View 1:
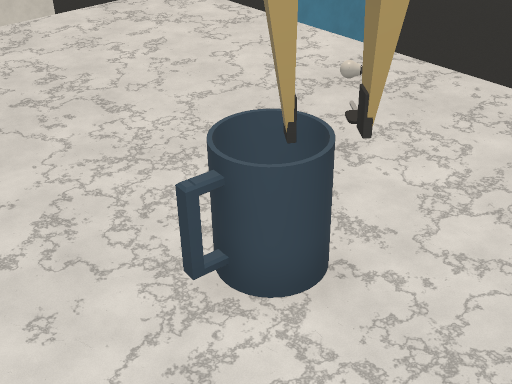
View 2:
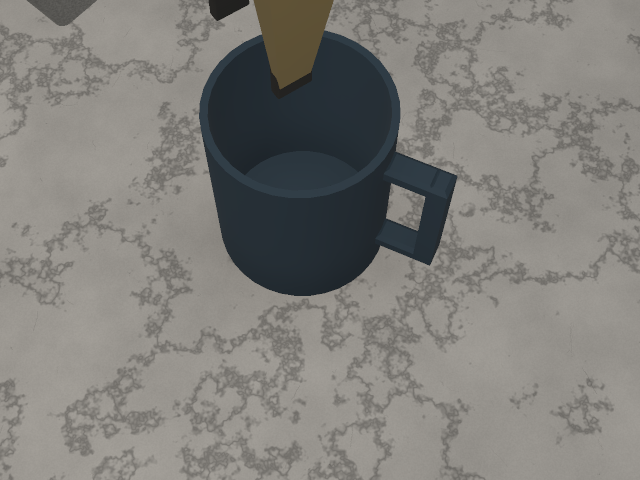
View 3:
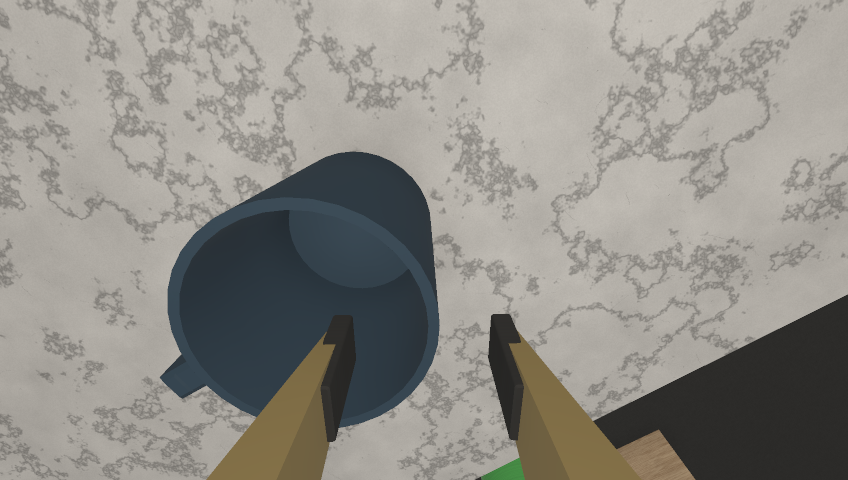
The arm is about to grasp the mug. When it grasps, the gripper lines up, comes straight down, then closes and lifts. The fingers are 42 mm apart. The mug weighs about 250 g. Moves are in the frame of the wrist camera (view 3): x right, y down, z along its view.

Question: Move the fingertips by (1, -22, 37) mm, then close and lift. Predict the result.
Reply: It's held firmly, and lifts cleanly.

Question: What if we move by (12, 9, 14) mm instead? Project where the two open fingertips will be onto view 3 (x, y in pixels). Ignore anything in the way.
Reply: (395, 351) and (514, 350)

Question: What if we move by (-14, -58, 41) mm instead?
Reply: (340, 175) and (439, 175)

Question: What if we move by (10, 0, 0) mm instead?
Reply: (385, 337) and (519, 336)
